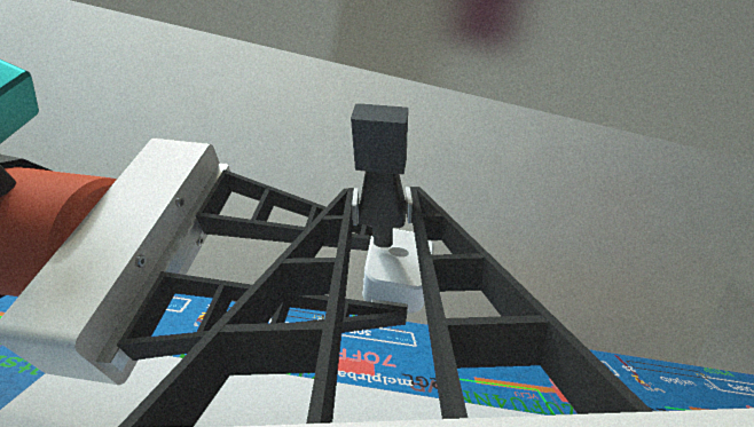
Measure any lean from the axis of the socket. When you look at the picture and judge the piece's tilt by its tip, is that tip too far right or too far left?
The tip is too far right.
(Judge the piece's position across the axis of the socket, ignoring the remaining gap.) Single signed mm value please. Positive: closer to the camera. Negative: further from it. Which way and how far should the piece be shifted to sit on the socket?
1
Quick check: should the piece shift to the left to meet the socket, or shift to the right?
It should shift to the right.
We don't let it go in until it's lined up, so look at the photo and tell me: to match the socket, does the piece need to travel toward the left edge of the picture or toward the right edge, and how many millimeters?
Toward the right edge, 7 mm
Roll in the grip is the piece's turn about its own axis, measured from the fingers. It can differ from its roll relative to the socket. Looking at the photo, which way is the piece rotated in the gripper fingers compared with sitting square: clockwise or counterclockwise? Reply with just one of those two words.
clockwise
